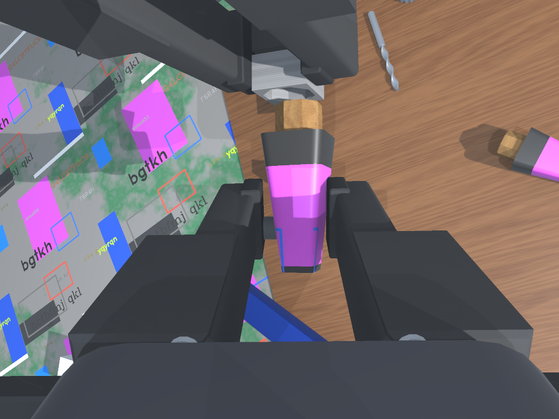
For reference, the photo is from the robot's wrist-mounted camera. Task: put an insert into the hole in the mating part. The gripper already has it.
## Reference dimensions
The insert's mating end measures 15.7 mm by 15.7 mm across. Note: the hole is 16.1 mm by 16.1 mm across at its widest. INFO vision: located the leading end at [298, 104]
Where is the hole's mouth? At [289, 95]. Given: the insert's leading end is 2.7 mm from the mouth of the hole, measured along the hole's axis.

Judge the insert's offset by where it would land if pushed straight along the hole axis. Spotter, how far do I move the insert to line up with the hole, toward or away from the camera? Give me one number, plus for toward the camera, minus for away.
+2.1 mm

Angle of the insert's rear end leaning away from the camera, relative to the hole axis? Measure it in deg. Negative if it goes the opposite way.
3

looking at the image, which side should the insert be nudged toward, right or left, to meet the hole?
left

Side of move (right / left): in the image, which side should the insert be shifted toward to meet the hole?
Left
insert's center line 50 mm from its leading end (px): [301, 244]
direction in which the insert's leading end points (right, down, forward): [-0.02, -1.00, 0.01]
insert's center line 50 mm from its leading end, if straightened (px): [299, 244]
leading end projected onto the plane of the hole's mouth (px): [298, 96]
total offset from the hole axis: 3.9 mm
